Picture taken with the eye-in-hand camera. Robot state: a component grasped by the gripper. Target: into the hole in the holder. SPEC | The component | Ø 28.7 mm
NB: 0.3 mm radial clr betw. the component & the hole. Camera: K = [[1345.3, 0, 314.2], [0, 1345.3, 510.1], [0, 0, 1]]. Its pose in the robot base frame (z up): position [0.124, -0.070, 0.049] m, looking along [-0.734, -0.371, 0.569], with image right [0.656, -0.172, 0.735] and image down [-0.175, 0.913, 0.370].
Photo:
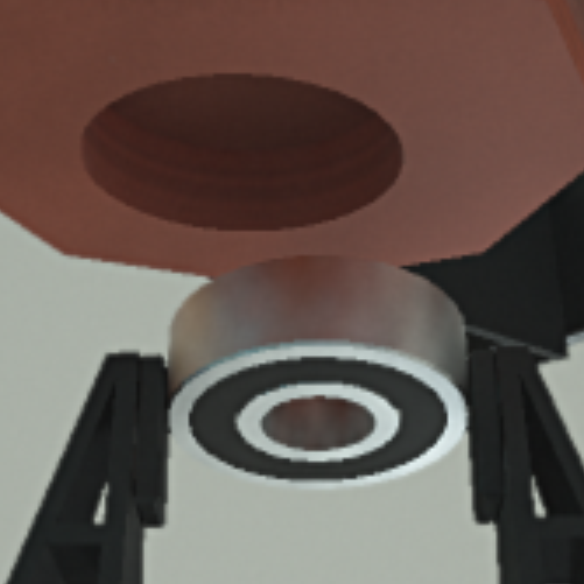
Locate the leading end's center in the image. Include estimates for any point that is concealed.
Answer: x=317, y=342

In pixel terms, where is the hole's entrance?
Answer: x=242, y=161

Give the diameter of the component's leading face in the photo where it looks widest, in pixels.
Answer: 296

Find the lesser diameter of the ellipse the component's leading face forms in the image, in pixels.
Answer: 158

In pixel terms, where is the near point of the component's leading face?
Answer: x=321, y=255

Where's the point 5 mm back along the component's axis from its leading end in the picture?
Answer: x=317, y=387

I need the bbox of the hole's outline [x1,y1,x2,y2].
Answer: [79, 74, 403, 231]

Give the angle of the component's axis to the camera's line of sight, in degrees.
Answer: 58

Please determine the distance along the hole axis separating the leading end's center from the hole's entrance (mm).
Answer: 12.9

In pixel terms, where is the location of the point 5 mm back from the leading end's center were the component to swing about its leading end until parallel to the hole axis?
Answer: x=317, y=391

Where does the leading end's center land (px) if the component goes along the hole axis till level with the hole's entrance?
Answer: x=316, y=219

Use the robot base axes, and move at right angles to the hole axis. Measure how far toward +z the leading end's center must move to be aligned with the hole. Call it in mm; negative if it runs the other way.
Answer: -12.6

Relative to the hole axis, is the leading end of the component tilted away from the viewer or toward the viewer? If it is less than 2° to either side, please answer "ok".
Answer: away

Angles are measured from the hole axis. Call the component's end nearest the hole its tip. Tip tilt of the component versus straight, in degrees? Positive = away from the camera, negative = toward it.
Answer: +12°

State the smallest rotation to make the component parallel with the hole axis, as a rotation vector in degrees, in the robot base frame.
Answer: [7, -2, 9]

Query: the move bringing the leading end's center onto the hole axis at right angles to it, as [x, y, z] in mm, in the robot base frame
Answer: [4.6, 3.0, -12.6]

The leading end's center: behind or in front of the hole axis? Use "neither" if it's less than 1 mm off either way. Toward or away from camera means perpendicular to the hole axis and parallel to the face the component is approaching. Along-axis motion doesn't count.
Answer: behind

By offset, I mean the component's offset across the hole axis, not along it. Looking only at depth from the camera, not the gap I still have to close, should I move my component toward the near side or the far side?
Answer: Toward the near side.
